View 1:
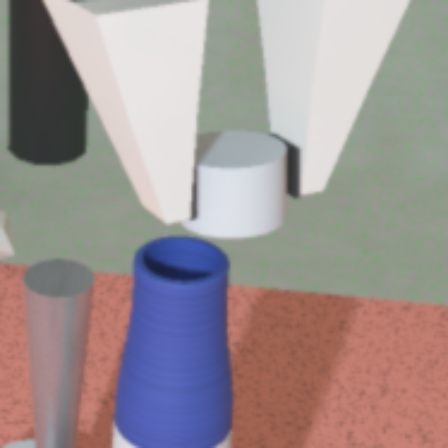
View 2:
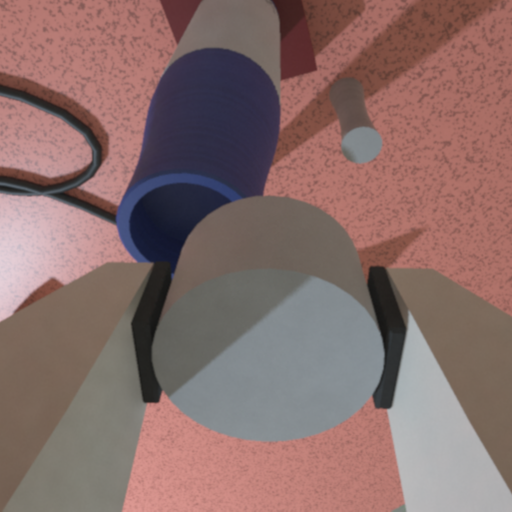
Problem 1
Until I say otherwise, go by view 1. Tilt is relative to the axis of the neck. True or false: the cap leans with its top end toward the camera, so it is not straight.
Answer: False

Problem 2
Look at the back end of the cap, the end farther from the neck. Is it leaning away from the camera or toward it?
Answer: Away

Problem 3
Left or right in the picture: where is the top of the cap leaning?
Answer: Left

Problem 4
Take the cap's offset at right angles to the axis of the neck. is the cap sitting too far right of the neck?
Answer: yes

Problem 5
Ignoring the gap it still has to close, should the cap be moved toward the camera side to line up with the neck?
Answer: Yes

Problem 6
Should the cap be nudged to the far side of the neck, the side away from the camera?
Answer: No

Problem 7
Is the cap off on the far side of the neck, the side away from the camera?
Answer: Yes
